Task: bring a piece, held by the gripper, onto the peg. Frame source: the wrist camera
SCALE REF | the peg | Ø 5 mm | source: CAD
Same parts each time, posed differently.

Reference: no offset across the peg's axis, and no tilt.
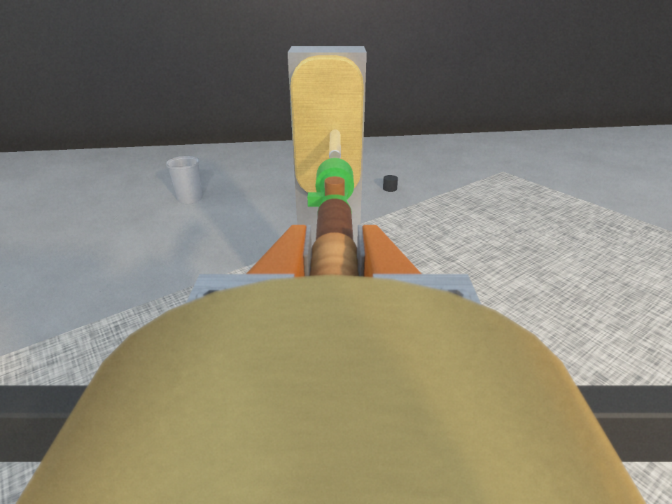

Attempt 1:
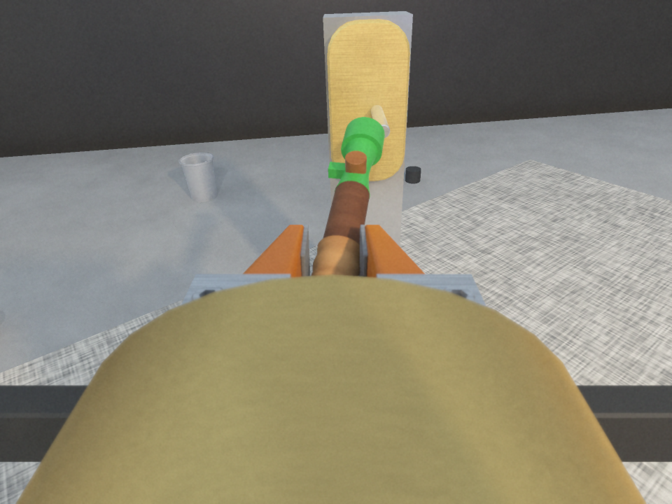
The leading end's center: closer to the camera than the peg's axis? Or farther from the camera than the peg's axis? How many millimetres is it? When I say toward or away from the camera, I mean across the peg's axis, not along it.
3 mm closer

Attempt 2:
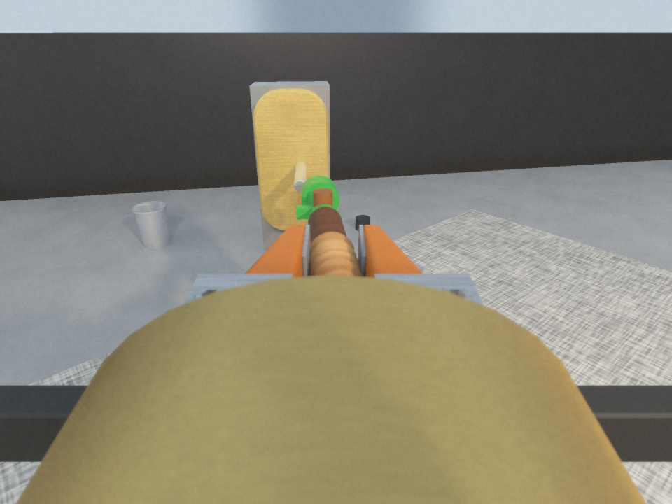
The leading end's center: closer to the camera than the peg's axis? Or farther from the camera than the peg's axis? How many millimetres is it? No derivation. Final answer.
0 mm

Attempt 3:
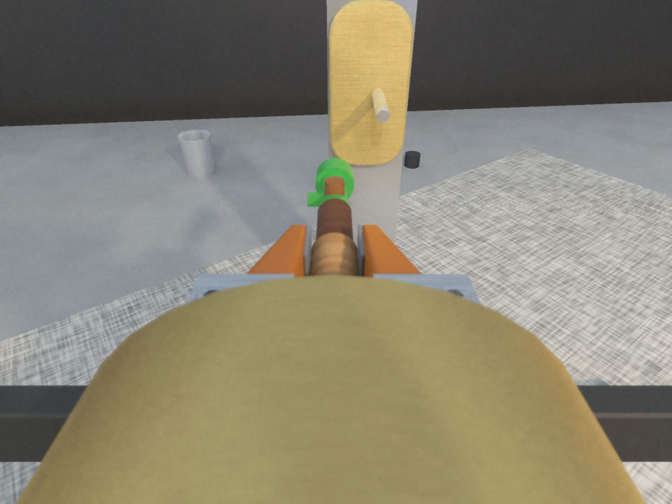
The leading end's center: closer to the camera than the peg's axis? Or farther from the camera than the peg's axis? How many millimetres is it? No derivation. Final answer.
18 mm farther

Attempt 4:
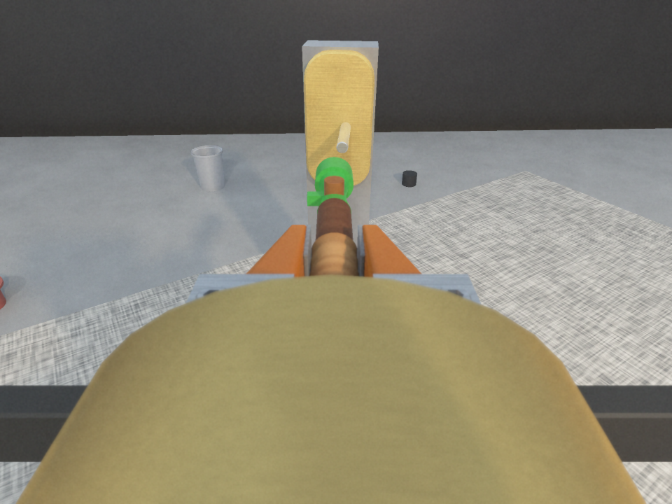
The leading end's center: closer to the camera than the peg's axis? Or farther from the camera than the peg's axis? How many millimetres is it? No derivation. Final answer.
0 mm

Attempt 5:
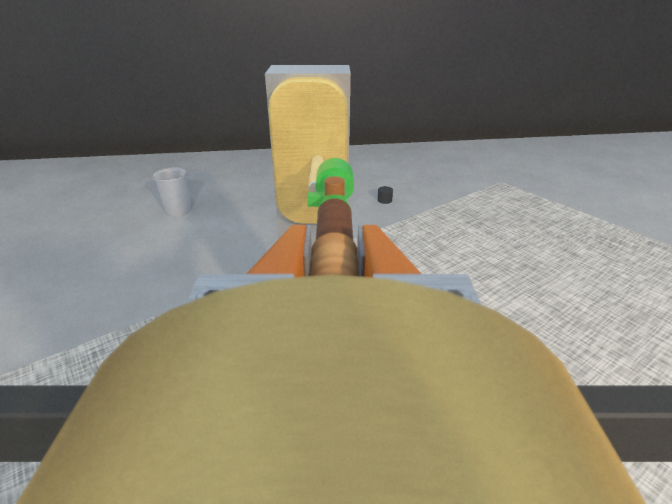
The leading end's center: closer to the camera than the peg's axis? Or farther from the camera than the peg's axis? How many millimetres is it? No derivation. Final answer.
6 mm closer

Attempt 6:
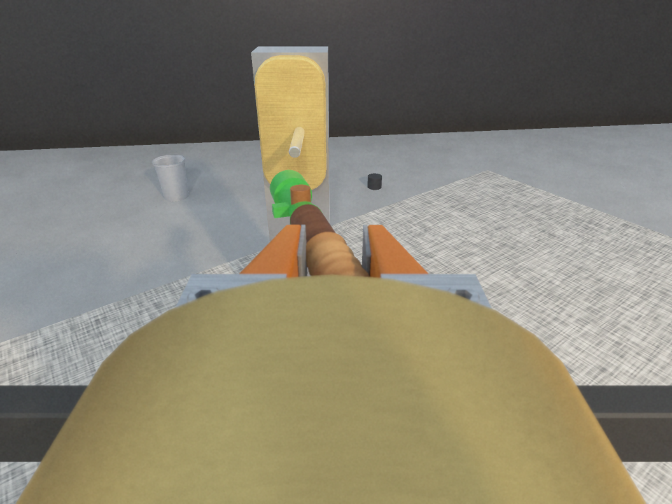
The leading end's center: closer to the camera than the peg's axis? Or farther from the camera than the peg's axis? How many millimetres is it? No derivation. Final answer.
3 mm farther

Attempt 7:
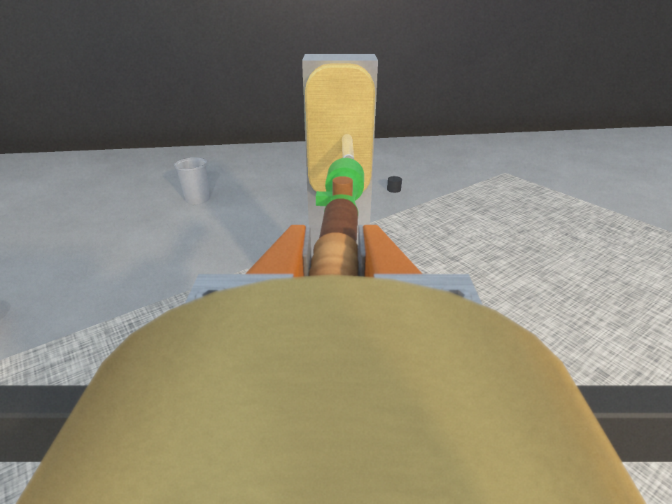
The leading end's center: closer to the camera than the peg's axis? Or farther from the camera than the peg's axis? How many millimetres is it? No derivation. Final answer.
4 mm closer
